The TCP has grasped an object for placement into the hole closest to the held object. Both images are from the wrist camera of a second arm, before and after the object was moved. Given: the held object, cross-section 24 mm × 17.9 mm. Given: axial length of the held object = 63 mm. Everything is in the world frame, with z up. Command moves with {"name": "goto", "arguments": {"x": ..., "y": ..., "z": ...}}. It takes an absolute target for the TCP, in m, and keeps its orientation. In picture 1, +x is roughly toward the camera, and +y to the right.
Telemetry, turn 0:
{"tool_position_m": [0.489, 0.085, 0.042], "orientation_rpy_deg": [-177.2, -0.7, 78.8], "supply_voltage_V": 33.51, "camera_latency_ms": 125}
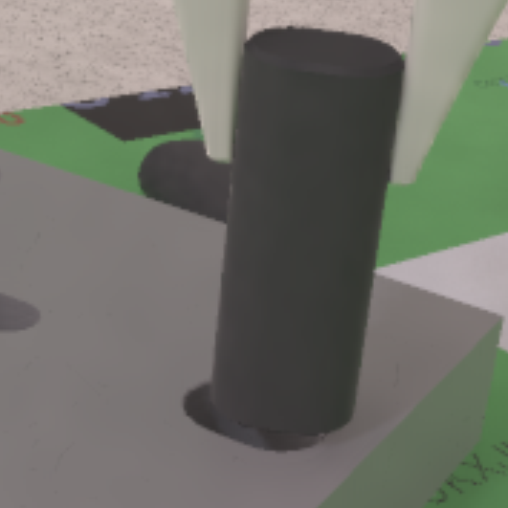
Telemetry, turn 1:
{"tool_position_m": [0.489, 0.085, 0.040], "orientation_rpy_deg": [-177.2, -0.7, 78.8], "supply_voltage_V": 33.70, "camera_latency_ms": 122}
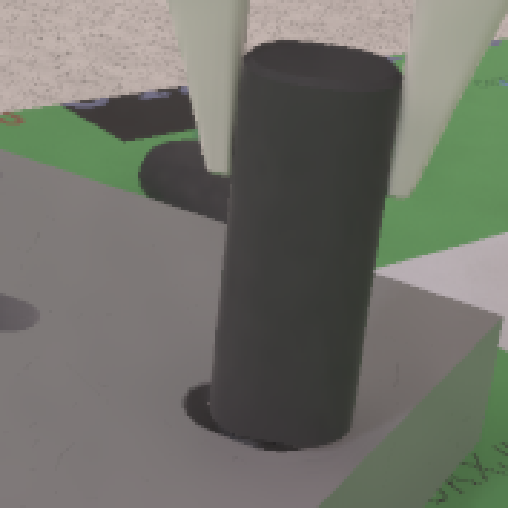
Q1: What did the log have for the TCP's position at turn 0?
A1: [0.489, 0.085, 0.042]

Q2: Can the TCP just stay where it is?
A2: {"name": "goto", "arguments": {"x": 0.489, "y": 0.085, "z": 0.040}}
